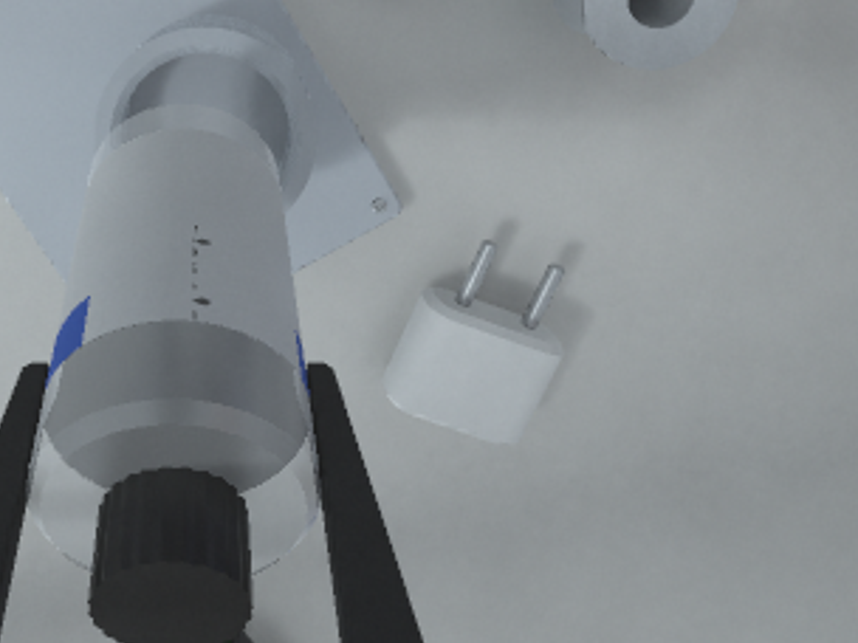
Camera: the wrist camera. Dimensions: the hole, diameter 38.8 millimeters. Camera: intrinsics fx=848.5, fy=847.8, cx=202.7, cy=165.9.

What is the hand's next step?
Swing the gripped item's back end 3 degrees left and 18 degrees up in the image, pivoting on its leading end. Move the gripped item 2.7 mm right and 2.7 mm up in the image. Then push it straight in.
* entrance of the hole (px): (204, 140)
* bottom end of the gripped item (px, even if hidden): (184, 181)
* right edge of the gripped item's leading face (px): (268, 180)
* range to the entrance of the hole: 19.0 cm
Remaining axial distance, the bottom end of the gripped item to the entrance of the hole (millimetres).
Hard to tell when looking along the axis: about 12 to 32 mm. A look from the side would help.
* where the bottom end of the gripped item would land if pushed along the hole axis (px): (192, 151)
